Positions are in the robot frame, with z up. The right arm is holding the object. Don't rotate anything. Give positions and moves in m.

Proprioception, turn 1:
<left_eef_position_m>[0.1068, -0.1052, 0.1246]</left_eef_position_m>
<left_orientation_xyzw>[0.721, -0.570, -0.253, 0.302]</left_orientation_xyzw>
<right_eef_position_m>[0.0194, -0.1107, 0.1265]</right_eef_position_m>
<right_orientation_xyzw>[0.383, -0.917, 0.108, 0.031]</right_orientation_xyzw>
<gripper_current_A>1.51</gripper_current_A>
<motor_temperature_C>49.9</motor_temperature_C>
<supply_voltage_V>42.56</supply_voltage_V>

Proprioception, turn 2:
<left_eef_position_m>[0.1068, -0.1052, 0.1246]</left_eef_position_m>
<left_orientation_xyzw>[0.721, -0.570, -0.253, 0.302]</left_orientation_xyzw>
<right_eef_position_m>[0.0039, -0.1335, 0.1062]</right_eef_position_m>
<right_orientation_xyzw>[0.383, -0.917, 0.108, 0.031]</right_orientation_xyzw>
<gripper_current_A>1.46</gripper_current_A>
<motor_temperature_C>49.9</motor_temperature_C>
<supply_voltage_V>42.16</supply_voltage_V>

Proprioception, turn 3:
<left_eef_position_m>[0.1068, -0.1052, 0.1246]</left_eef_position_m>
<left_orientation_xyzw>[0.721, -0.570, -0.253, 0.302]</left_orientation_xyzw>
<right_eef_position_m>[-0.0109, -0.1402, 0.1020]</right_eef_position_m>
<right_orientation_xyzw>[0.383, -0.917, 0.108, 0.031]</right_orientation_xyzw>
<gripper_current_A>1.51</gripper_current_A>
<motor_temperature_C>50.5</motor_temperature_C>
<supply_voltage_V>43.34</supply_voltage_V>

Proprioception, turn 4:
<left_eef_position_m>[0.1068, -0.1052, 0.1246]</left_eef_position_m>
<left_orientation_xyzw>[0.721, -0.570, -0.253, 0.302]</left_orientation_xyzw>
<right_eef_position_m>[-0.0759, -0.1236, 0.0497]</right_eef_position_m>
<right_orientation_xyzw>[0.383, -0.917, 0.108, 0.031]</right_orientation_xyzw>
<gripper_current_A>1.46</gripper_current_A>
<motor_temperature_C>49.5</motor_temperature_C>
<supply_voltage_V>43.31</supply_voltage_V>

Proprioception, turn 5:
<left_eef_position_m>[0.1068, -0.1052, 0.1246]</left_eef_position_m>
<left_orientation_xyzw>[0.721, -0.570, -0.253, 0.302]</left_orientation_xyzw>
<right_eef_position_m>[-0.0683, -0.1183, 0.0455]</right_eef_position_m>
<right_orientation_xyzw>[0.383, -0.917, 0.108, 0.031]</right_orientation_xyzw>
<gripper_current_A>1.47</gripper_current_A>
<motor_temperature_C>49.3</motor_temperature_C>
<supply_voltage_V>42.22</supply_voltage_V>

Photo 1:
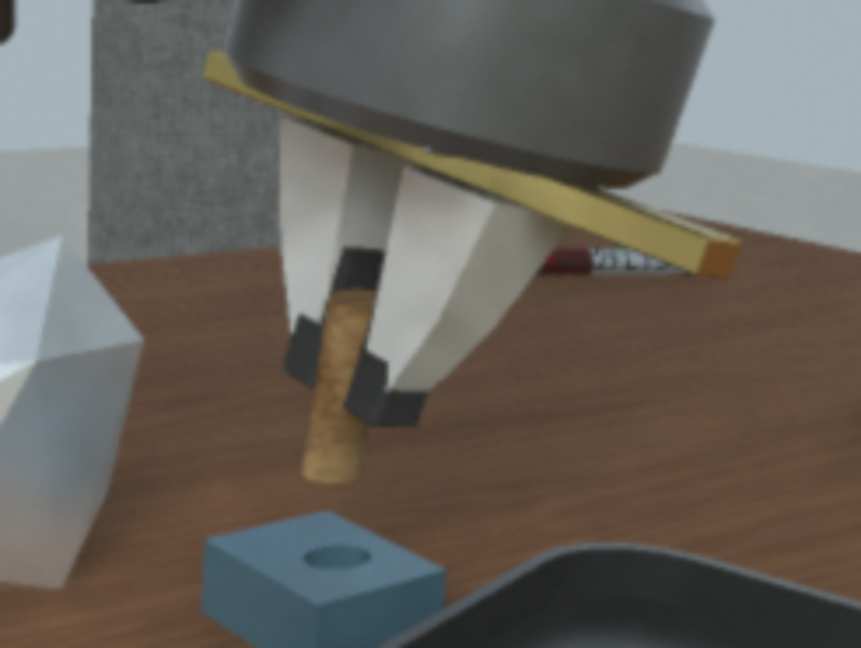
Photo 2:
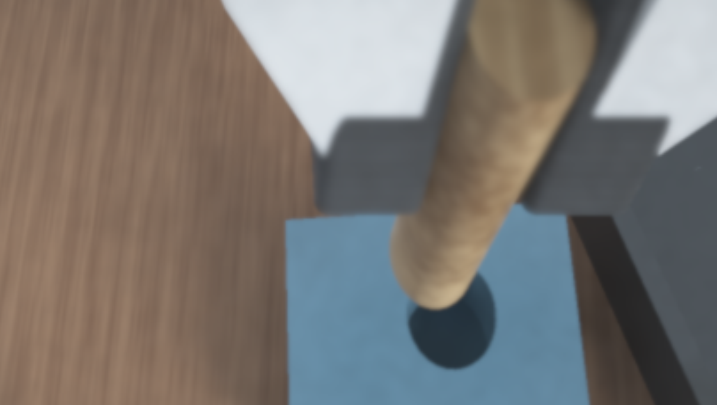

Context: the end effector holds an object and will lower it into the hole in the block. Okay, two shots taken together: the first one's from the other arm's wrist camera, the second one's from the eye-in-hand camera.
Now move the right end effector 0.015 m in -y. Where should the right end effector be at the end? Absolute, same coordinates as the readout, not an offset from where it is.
[-0.0683, -0.1333, 0.0455]
